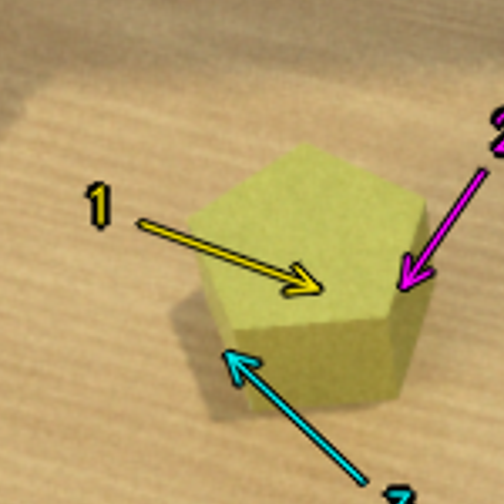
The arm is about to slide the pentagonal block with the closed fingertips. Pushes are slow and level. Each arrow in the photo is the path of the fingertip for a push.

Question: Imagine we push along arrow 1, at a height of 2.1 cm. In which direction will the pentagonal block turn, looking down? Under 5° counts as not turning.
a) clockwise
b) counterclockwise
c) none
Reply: b
